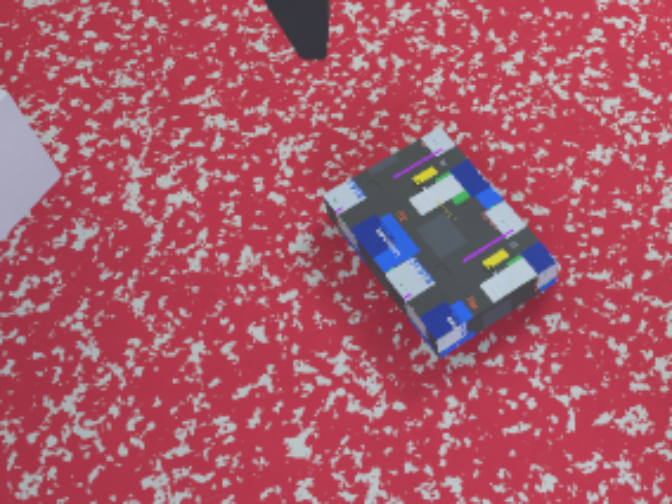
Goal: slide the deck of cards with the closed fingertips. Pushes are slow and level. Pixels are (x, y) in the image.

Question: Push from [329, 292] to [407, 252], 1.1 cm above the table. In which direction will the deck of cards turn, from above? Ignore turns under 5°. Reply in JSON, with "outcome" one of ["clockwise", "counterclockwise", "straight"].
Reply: {"outcome": "straight"}
